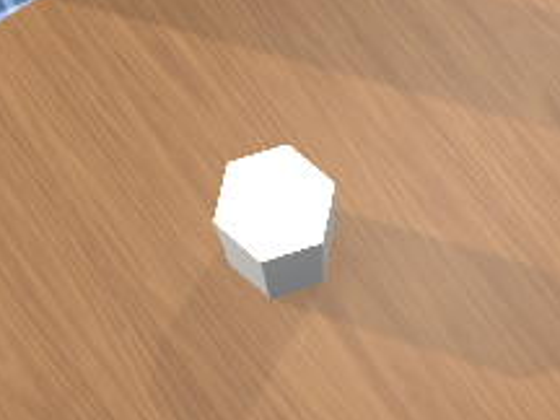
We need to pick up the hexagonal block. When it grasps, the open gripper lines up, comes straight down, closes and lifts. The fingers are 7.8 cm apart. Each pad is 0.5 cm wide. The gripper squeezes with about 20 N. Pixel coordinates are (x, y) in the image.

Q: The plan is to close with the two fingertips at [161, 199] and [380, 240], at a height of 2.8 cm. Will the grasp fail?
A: No
